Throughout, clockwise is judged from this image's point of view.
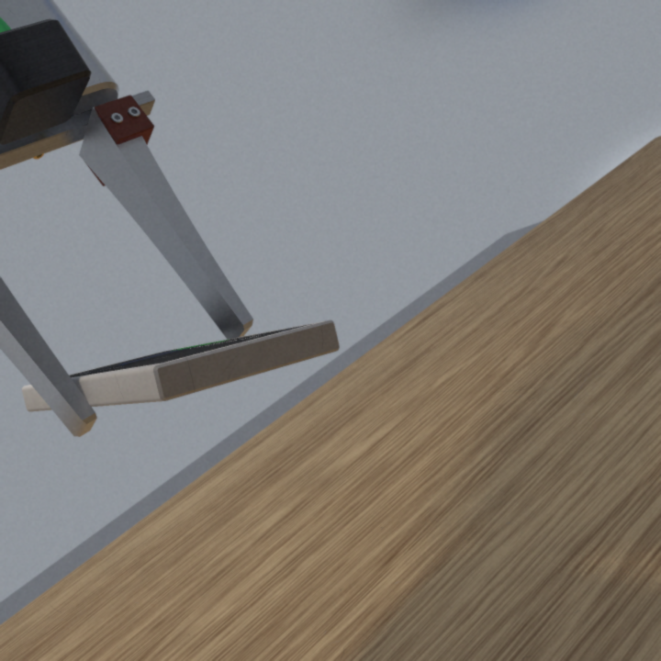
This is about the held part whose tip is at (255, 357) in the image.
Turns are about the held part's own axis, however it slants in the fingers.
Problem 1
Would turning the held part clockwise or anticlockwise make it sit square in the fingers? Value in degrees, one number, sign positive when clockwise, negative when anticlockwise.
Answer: -14.5
